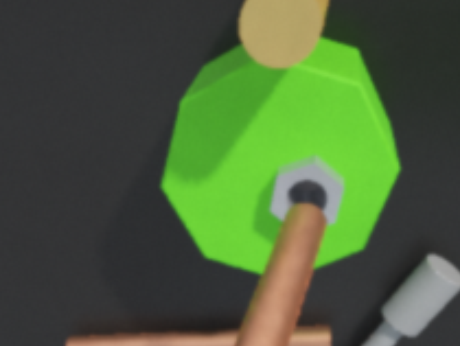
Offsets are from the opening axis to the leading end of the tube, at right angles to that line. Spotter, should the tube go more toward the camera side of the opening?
No
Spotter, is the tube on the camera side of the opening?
Yes
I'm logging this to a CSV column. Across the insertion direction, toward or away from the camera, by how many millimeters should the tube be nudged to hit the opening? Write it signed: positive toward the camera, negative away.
-3.8
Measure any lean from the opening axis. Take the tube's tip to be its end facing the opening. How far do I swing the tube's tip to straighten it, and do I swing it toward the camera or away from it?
14°, away from the camera
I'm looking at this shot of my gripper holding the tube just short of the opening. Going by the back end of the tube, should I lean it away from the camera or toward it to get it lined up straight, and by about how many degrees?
Toward the camera, 14°
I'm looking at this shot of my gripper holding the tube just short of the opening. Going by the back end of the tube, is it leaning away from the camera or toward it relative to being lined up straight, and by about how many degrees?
Away from the camera, 14°
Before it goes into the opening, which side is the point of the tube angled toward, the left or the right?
It's angled toward the right.
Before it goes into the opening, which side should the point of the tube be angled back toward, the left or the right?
It should be angled back toward the left.
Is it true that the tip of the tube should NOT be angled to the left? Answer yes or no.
no
